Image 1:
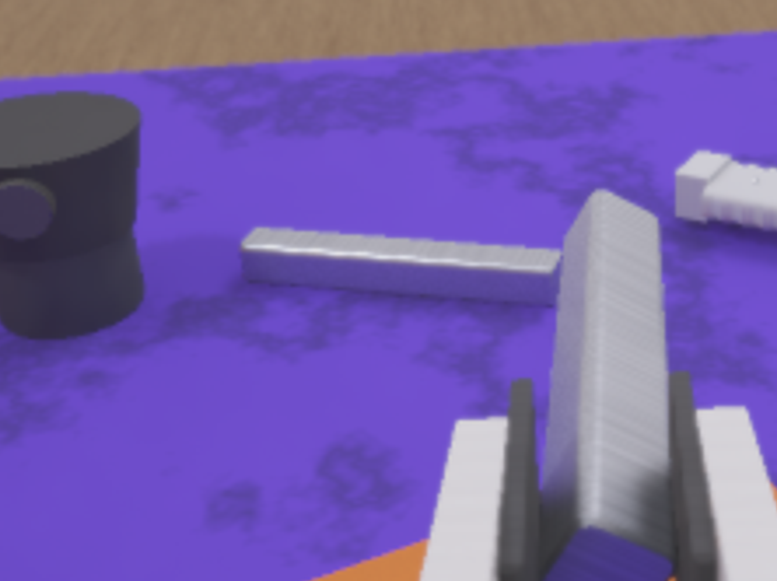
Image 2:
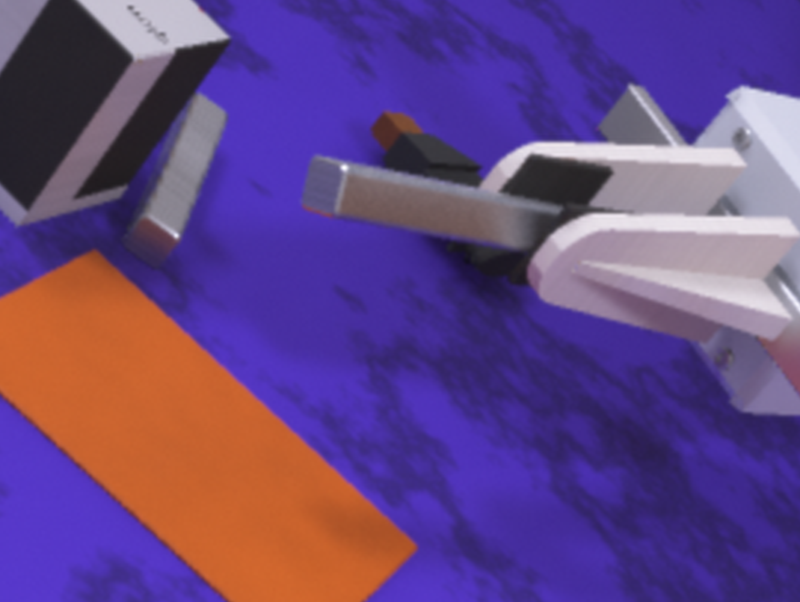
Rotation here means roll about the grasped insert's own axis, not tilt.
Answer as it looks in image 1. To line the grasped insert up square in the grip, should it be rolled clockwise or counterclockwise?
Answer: counterclockwise

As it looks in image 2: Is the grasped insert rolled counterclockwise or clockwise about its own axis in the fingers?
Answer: counterclockwise

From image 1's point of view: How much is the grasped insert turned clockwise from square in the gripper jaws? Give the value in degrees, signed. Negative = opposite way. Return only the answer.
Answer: 31
